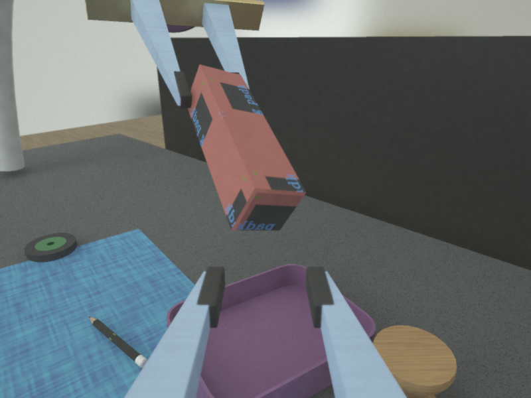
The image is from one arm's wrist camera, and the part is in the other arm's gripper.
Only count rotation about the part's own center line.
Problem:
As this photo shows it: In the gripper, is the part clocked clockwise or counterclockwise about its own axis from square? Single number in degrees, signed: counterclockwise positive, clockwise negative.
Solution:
-14

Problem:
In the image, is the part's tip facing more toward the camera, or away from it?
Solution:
Toward
